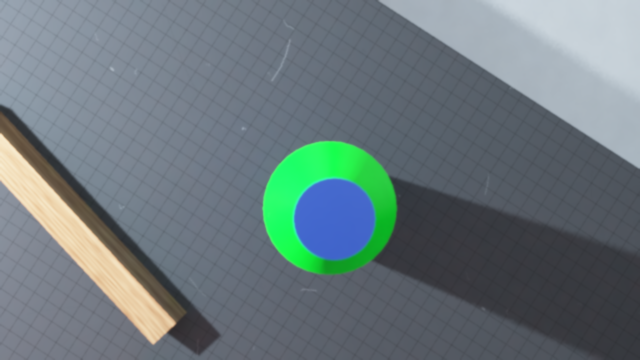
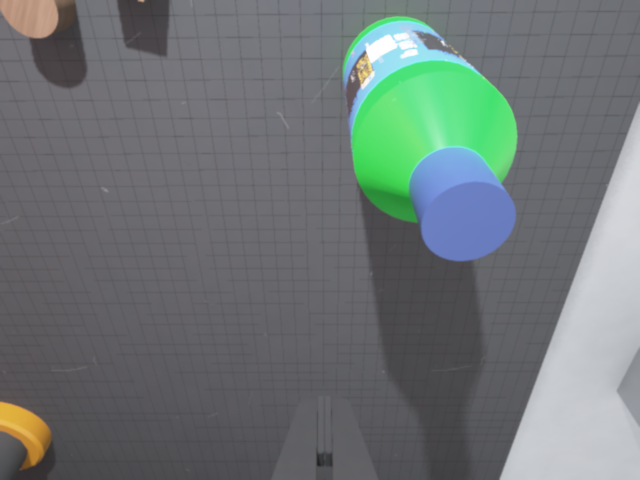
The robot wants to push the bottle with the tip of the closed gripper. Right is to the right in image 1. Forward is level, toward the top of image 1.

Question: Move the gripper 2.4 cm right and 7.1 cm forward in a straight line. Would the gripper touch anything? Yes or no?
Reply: No
